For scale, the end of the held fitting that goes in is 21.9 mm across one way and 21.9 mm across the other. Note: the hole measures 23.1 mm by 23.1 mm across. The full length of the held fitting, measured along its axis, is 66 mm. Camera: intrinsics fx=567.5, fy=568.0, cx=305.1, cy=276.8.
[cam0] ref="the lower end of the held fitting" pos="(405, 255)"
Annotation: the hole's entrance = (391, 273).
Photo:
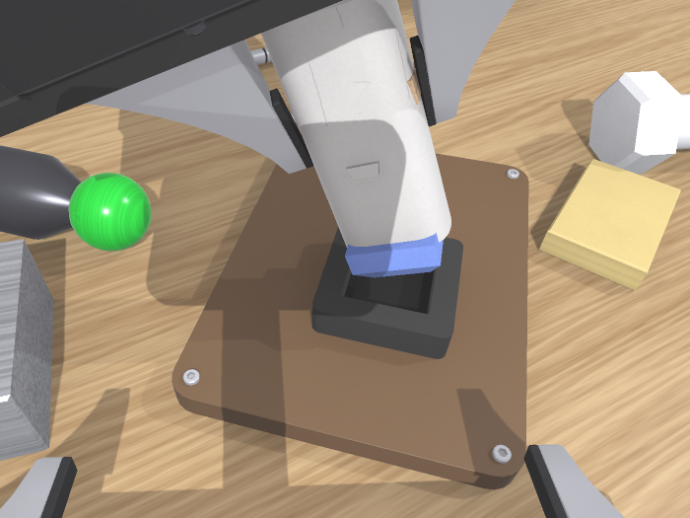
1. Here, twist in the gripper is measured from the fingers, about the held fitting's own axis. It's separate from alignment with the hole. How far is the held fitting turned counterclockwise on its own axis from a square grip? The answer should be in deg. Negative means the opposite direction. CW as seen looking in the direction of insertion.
-15.7
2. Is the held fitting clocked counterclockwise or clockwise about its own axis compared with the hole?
Counterclockwise
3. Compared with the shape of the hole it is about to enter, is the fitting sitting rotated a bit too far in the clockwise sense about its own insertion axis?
No
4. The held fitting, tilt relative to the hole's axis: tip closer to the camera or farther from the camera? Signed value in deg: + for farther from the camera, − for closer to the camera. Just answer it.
-3.0
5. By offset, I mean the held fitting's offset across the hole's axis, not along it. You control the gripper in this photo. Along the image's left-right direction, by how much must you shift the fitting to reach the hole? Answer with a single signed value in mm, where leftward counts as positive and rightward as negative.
+2.7 mm
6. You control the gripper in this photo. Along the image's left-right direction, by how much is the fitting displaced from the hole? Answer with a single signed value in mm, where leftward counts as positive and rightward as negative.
-2.7 mm
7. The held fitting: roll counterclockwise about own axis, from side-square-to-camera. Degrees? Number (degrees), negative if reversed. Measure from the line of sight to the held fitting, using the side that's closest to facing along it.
-18.1
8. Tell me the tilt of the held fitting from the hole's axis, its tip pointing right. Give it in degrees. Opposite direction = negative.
+22.4
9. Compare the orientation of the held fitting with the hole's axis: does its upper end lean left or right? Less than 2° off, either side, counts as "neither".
Left
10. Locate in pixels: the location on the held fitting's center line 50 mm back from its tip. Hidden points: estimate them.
(346, 75)
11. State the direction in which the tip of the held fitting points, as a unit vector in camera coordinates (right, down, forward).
[0.35, 0.72, 0.60]
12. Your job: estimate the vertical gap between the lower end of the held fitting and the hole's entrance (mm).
7.6 mm
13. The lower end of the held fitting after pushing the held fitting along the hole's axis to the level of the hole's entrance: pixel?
(401, 275)
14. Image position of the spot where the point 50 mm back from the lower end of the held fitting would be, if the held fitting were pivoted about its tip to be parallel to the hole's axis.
(441, 76)
